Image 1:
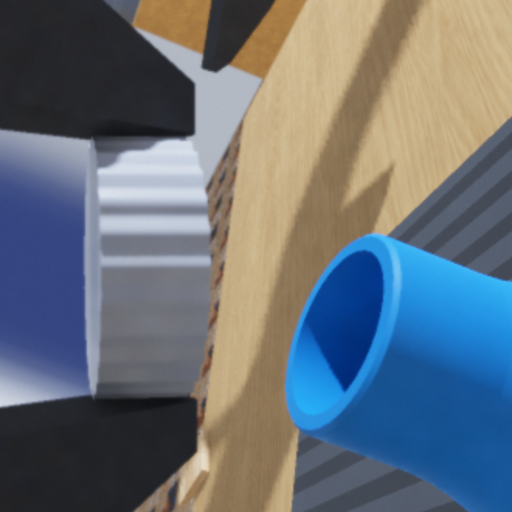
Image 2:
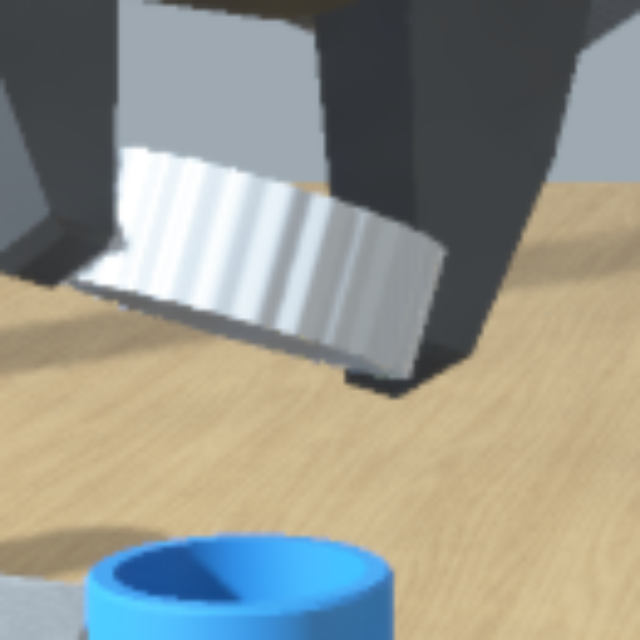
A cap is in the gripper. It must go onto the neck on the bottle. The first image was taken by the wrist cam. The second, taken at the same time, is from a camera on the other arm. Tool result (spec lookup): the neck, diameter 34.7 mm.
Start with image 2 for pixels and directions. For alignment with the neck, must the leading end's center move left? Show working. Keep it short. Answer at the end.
Leading end at (228, 328), neck at (239, 569)
Gap along the axis ≈ 27.5 mm
Pushed straight on, it lands at (233, 570)
Its miss has a component of 5.8 px left
Scale that way ≈ 8.9 px/mm
Offset = 5.8 / 8.9 = 0.7 mm
Answer: No
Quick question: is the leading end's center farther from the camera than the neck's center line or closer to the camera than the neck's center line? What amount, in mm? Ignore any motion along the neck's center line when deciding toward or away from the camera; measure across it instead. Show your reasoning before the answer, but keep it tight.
Image 2: leading end at (228, 328), neck at (239, 569)
Image 1: leading end at (180, 266), neck at (333, 330)
Let g be the gap along the axis, d the offset away from image 2's camera, and s the offset to the right in image 2
s ≈ -0.6 mm
In image 2 it looks 26.4 mm out along the axis: 0.97 g + 0.25 d = 26.4
In image 1 it looks 25.4 mm out along the axis: 0.92 g - 0.34 d + 0.18 s = 25.4
Solving: g = 27.4 mm, d = -0.8 mm
Answer: 0.8 mm closer
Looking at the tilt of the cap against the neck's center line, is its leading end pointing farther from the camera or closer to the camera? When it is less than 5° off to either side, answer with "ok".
Closer
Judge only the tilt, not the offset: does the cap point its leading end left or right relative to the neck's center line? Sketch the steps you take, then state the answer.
Leading end at (228, 328)
10 mm back along its center line: (253, 240)
If it were straight, that would be at (226, 237)
The difference has a component of 26.7 px right
At about 9.17 px/mm, that's 26.7 / 9.17 = 2.9 mm
Its tail end leans asin(2.9 / 10) = 17° that way, so its leading end points left
Answer: Left
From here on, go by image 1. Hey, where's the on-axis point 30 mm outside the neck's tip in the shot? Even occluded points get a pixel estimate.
(163, 265)
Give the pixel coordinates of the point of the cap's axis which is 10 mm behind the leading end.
(118, 266)
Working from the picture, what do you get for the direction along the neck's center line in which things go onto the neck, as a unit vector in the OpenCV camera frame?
[0.93, 0.36, 0.07]
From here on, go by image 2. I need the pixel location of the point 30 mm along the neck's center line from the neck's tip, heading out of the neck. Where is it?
(233, 304)
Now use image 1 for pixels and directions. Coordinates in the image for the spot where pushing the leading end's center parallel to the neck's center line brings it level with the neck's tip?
(334, 325)
